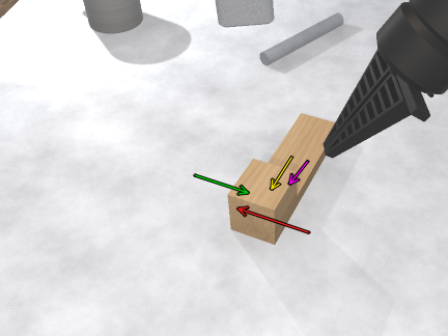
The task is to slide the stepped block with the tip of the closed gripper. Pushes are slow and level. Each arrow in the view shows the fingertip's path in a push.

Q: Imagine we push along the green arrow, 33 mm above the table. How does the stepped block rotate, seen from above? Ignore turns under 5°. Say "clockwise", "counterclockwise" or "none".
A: counterclockwise
